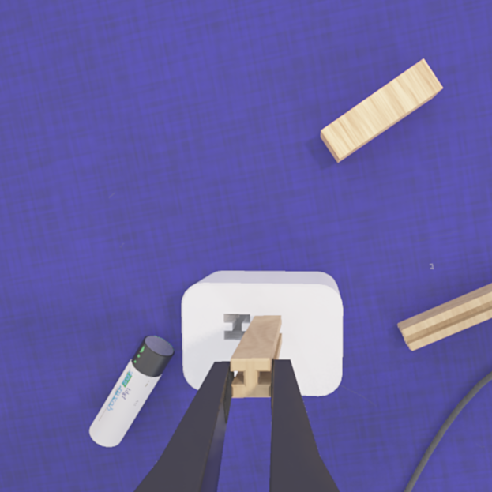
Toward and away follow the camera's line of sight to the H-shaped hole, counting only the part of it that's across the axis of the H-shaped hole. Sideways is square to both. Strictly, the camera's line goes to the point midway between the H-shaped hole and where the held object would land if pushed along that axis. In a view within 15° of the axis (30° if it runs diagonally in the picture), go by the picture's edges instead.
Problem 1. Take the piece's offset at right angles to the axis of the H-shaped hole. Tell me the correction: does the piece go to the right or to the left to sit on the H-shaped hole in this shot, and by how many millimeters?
To the left, 14.6 millimeters
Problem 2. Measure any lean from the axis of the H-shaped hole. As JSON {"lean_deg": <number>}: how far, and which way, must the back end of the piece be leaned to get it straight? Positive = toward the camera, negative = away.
{"lean_deg": -2}
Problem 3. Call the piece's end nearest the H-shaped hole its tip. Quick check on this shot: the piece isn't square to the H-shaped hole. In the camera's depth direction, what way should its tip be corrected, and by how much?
Toward the camera, 2°
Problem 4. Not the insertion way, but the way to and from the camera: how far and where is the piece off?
9.6 mm too close to the camera
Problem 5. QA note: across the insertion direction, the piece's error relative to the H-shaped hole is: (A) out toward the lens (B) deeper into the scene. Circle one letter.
A
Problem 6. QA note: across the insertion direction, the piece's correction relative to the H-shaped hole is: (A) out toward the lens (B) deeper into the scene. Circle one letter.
B
